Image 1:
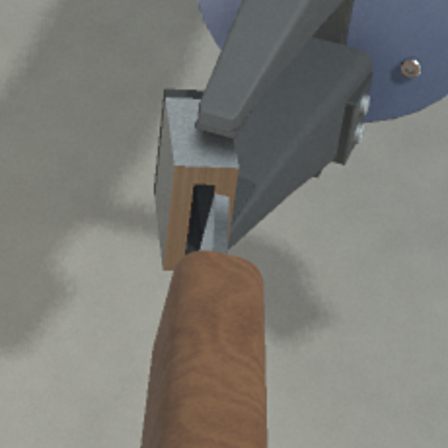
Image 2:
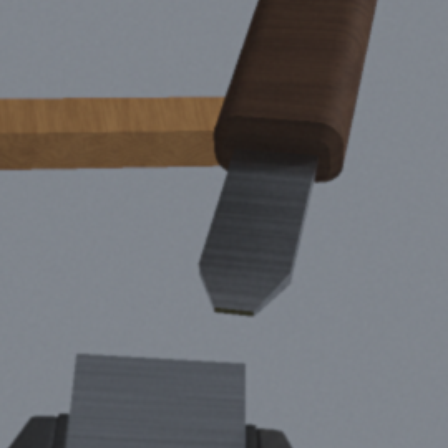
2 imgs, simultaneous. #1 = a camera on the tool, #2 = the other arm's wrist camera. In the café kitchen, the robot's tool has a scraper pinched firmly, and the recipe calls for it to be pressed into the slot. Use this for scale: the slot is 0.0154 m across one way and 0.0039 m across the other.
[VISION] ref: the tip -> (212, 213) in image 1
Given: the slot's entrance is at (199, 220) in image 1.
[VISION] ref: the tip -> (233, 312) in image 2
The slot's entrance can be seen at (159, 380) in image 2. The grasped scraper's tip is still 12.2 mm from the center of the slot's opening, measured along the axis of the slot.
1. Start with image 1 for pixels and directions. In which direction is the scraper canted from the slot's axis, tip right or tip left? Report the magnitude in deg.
Right, 5°
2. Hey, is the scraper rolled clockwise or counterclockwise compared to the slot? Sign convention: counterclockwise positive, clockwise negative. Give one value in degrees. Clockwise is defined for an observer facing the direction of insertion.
-8
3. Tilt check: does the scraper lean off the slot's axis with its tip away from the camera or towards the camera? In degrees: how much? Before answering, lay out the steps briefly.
Tip at (212, 213)
50 mm back along its center line: (204, 362)
If it were straight, that would be at (247, 422)
The difference has a component of 59.1 px towards the camera
At about 5.39 px/mm, that's 59.1 / 5.39 = 11.0 mm
Its back end leans asin(11.0 / 50) = 13° that way, so its tip points away from the camera
=> Away, 13°
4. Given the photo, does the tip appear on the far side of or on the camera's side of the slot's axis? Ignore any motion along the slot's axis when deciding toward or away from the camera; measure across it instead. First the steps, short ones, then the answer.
Image 1: tip at (212, 213), slot at (199, 220)
Image 2: tip at (233, 312), slot at (159, 380)
Let g be the gap along the axis, d the offset away from image 1's camera, and s the offset to the right in image 1
s ≈ 2.4 mm
In image 1 it looks -0.8 mm out along the axis: 0.59 g + 0.81 d - 0.01 s = -0.8
In image 2 it looks 10.4 mm out along the axis: 0.85 g + 0.12 d + 0.51 s = 10.4
Solving: g = 12.2 mm, d = -9.8 mm
=> Camera's side
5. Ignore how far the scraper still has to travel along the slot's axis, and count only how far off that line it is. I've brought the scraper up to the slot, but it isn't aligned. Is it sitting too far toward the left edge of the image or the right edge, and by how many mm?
The right edge, 2.4 mm
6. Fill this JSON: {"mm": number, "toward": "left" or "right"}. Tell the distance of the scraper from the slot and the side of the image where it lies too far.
{"mm": 2.4, "toward": "right"}
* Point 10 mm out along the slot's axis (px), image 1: (205, 254)
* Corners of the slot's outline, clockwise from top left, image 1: (193, 184), (215, 184), (206, 255), (184, 255)
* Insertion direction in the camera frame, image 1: [-0.08, -0.59, 0.80]
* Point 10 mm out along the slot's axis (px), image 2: (163, 320)
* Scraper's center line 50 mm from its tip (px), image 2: (289, 108)
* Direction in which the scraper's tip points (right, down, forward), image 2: [-0.23, 0.64, -0.74]
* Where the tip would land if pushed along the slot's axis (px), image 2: (232, 384)
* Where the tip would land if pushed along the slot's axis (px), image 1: (206, 173)
